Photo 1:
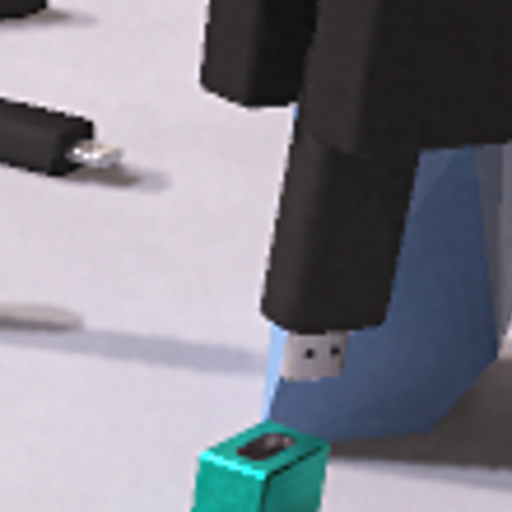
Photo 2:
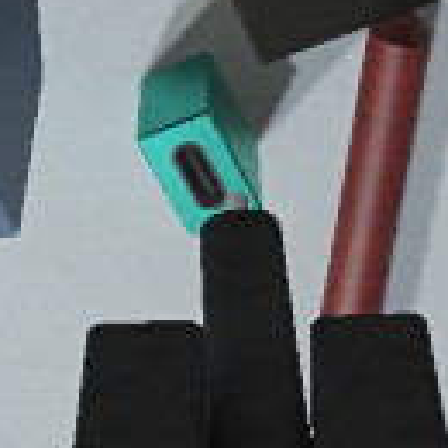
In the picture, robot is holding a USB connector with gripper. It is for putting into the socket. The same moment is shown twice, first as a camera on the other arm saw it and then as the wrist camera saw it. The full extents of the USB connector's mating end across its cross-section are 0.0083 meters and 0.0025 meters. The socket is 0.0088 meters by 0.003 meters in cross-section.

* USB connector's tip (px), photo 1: (310, 375)
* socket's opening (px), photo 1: (265, 446)
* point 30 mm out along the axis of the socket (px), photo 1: (303, 201)
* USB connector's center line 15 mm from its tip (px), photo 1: (334, 252)
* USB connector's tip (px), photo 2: (237, 222)
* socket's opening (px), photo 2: (199, 176)
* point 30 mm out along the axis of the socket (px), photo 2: (199, 369)
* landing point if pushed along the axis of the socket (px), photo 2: (235, 163)
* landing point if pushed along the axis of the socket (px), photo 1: (297, 458)
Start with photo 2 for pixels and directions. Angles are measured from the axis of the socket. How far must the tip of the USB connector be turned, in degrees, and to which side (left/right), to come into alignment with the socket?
2 degrees, right
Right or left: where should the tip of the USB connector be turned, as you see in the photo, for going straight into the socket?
right
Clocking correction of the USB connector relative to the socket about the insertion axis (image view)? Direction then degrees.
CCW 23 deg
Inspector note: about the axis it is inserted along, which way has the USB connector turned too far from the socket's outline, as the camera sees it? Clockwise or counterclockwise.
clockwise
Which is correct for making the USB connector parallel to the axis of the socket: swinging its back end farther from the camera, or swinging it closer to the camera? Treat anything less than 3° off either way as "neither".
neither
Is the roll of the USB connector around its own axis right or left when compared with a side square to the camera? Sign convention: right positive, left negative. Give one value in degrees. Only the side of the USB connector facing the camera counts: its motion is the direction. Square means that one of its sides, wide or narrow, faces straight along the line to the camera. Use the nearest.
+3
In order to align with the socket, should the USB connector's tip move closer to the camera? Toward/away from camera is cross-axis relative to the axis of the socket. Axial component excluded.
no
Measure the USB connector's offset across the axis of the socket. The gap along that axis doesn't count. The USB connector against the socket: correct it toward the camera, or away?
away
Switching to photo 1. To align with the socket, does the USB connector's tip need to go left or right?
left
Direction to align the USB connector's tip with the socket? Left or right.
left
